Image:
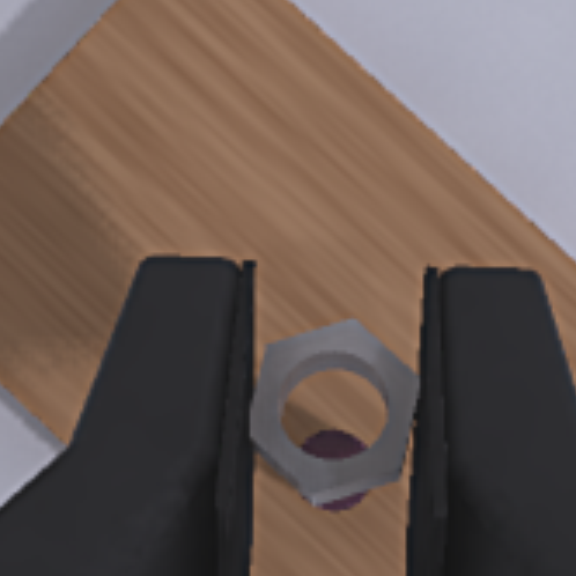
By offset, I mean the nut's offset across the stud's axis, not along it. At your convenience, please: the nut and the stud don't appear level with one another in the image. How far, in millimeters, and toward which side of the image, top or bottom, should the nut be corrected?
Toward the bottom, 3.1 mm

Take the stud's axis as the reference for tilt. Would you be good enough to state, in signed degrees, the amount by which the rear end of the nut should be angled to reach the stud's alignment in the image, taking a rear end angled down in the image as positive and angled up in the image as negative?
+9°

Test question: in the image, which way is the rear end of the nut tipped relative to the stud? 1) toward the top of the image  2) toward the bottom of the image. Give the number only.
1
